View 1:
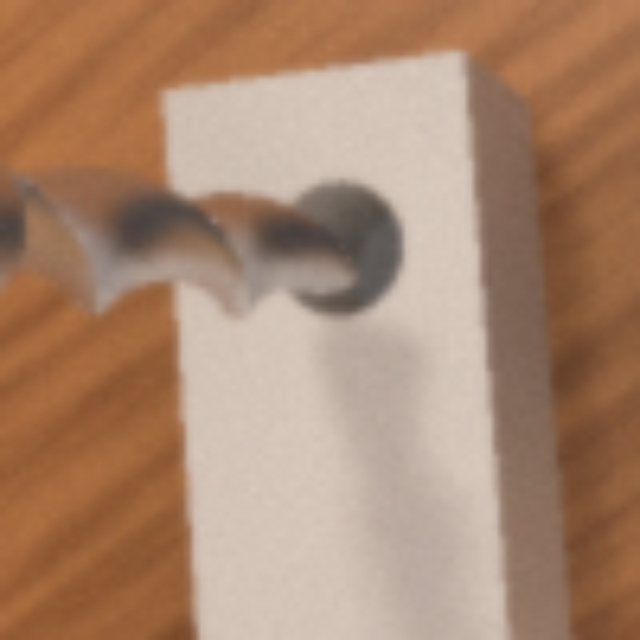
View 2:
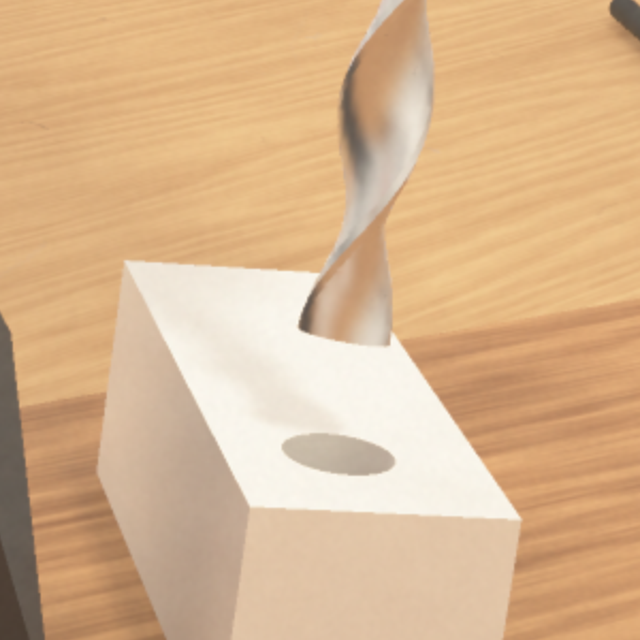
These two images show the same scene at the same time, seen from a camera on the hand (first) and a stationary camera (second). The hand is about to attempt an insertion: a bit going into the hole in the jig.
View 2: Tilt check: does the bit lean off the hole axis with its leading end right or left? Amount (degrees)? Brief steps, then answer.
Leading end at (343, 337)
20 mm back along its center line: (382, 122)
If it were straight, that would be at (374, 124)
The difference has a component of 7.7 px right
At about 11.23 px/mm, that's 7.7 / 11.23 = 0.7 mm
Its rear end leans asin(0.7 / 20) = 2° that way, so its leading end points left
=> left, 2°

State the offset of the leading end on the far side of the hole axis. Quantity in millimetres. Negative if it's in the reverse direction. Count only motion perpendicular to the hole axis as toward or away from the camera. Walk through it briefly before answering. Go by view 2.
View 2: leading end at (343, 337), hole at (338, 454)
View 1: leading end at (303, 264), hole at (338, 248)
Let g be the gap along the axis, d the offset away from view 2's camera, and s the offset to the right in view 2
s ≈ -1.1 mm
In view 2 it looks 10.4 mm out along the axis: 0.94 g + 0.34 d = 10.4
In view 1 it looks 1.8 mm across the axis (down is positive): 0.99 d + 0.12 s = 1.8
Solving: g = 10.4 mm, d = 2.0 mm
=> 2.0

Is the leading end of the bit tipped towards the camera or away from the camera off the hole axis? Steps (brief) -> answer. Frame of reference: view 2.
If it were straight, the bit would be seen about 72° from end-on
It's seen about 75° from end-on
Its rear end leans 75 - 72 = 3° away from the camera, so its leading end points towards the camera
=> towards

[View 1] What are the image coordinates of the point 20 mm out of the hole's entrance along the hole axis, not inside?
(248, 220)

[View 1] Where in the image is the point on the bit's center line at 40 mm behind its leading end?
(35, 234)

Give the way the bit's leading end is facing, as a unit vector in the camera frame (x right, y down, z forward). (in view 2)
[-0.17, 0.97, 0.16]

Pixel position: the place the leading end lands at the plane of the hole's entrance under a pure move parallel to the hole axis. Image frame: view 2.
(328, 445)

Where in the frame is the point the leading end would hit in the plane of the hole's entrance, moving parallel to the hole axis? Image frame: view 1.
(346, 276)

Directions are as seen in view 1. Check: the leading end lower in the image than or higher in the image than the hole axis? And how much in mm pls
lower, 1.8 mm

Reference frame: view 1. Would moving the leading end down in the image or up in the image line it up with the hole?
up
